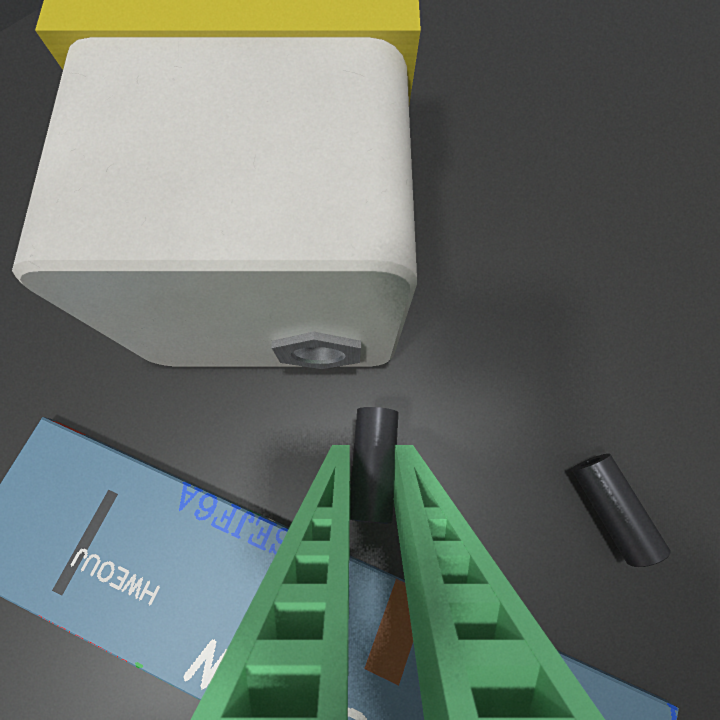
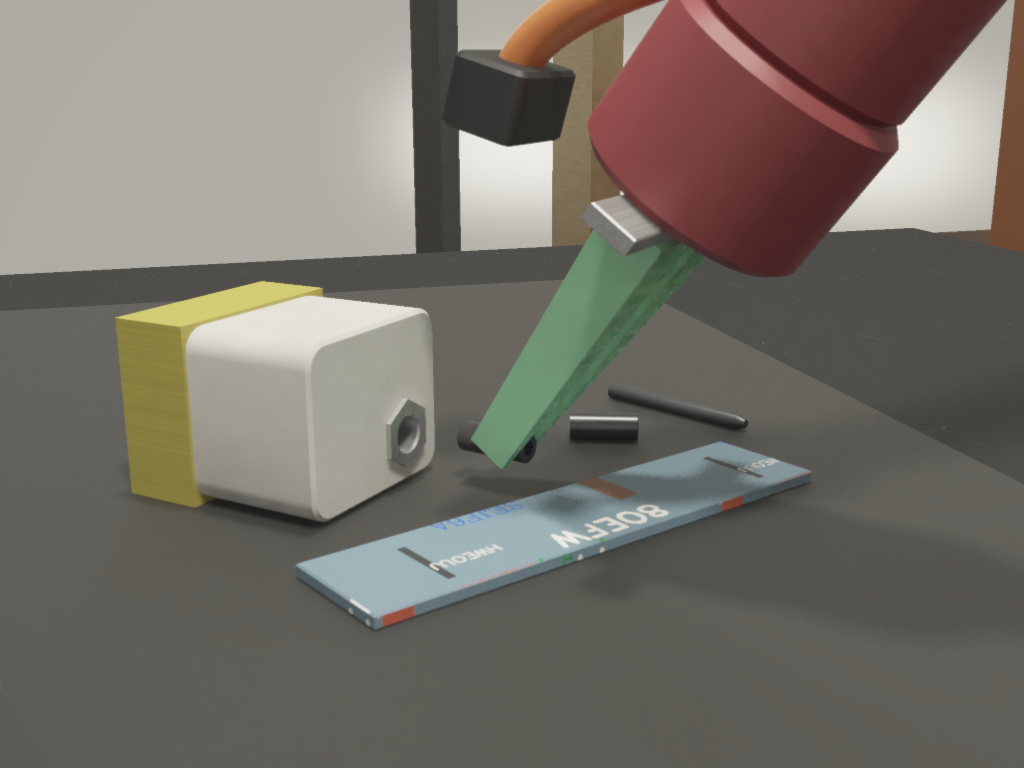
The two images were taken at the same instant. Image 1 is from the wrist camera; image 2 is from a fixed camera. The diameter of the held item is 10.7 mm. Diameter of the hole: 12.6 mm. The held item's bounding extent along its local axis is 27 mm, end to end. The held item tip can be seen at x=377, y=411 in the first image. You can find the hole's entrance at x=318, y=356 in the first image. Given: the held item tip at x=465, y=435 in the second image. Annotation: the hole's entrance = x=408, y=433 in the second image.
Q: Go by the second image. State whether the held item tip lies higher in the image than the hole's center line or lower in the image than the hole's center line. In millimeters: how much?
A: higher, 2.8 mm
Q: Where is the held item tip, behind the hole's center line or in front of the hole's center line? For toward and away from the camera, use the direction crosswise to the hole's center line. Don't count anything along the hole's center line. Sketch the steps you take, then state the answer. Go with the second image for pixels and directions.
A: The second image: tip at x=465, y=435, hole at x=408, y=433
The first image: tip at x=377, y=411, hole at x=318, y=356
Let g be the gap along the axis, d the offset away from the second image's camera, and s the offset downward in the second image
s ≈ -2.8 mm
In the second image it looks 20.0 mm out along the axis: 0.84 g + 0.54 d = 20.0
In the first image it looks 15.6 mm across the axis (right is positive): 0.96 d - 0.28 s = 15.6
Solving: g = 13.9 mm, d = 15.4 mm
So: behind
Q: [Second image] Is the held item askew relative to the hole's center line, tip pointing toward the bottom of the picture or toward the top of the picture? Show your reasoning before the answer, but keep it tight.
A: Tip at x=465, y=435
20 mm back along its center line: x=512, y=445
If it were straight, that would be at x=515, y=443
The difference has a component of 1.8 px toward the bottom of the picture
At about 2.89 px/mm, that's 1.8 / 2.89 = 0.6 mm
Its back end leans asin(0.6 / 20) = 2° that way, so its tip points toward the top of the picture
So: up
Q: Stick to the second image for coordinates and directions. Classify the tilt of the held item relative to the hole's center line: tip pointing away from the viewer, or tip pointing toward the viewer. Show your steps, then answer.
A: If it were straight, the held item would be seen about 60° from end-on
It's seen about 56° from end-on
Its back end leans 60 - 56 = 4° toward the viewer, so its tip points away from the viewer
So: away
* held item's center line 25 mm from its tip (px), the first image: x=370, y=513
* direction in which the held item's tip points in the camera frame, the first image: [0.09, -0.96, 0.27]
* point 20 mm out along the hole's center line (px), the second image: x=457, y=442
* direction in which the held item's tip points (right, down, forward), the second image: [-0.83, -0.15, 0.54]
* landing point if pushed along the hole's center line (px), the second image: x=432, y=429
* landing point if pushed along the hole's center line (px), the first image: x=376, y=359
